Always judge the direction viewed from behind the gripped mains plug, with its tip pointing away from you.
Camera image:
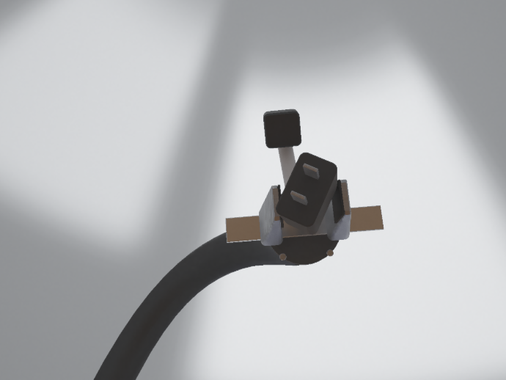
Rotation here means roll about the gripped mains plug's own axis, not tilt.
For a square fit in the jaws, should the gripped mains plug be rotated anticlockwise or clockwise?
Clockwise
